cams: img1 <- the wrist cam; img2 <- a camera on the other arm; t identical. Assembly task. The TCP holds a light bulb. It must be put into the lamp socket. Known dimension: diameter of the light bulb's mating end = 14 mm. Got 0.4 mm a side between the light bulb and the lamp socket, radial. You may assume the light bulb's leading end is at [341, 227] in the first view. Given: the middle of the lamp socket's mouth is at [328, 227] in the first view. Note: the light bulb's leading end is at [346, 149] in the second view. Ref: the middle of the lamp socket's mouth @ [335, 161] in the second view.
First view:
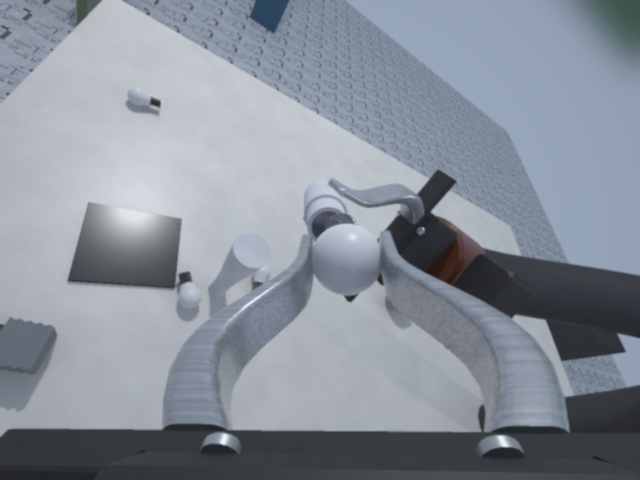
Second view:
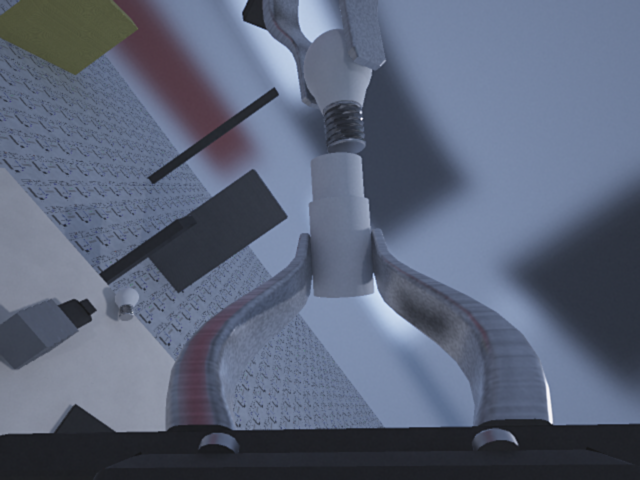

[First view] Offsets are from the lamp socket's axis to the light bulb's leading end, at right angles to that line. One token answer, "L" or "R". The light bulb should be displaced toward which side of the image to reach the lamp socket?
L

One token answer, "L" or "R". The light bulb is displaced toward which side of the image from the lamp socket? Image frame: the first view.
R

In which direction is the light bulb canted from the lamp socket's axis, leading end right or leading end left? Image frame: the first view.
right

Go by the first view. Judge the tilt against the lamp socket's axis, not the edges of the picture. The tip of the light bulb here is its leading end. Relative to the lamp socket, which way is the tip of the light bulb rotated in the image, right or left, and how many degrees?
Right, 3 degrees

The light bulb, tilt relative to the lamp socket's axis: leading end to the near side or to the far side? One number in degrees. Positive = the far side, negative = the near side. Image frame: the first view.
0

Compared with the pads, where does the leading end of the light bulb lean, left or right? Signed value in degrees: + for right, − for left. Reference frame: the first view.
-3
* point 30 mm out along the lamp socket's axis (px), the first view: [334, 257]
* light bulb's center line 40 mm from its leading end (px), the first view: [349, 275]
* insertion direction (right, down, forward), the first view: [-0.05, -0.40, 0.92]
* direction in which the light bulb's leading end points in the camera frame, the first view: [0.00, -0.41, 0.91]
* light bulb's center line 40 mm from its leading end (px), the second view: [334, 42]
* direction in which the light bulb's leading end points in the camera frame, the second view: [0.10, 0.99, -0.10]
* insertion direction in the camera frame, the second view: [0.06, 1.00, -0.06]
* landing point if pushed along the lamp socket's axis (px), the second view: [346, 157]
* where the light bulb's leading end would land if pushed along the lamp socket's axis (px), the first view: [340, 225]

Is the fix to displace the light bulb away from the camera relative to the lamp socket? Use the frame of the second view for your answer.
Yes

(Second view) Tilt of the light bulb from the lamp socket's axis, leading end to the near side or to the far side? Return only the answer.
near side

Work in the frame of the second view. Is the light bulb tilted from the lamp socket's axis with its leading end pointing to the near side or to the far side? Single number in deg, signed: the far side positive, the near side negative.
-2
